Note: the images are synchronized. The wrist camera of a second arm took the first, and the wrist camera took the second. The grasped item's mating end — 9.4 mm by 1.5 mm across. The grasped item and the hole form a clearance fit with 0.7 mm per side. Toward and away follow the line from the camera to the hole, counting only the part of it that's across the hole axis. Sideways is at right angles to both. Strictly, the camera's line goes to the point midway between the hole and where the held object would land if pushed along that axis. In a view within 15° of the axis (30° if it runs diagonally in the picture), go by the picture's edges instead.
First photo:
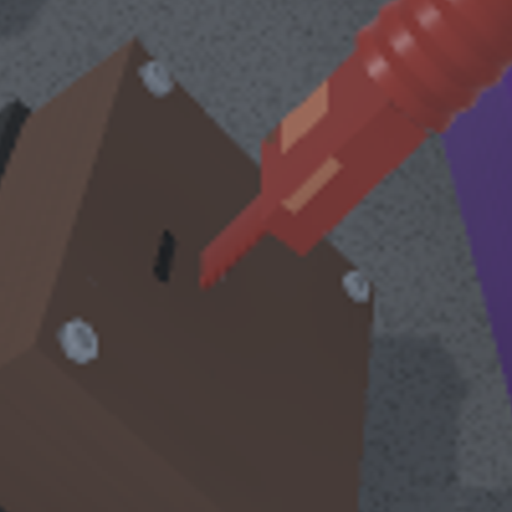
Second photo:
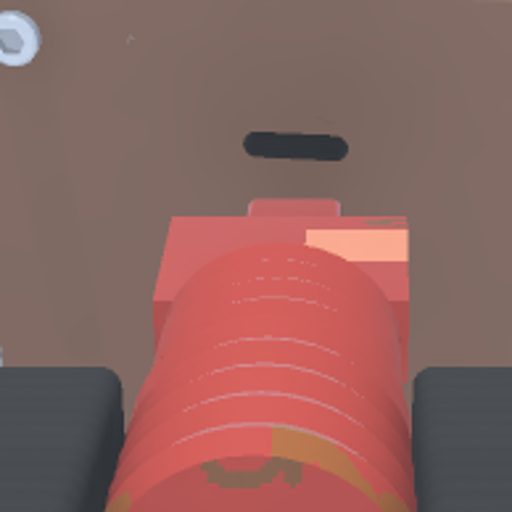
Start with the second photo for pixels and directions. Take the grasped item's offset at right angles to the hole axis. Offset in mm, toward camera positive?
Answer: -4.9 mm
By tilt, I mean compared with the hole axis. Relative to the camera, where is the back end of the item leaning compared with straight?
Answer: Toward the camera
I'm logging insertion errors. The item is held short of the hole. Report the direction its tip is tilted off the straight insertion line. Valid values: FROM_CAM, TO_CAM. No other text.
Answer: FROM_CAM
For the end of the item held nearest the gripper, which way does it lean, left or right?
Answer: right
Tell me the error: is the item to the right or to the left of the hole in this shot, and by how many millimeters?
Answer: To the right, 1.9 millimeters
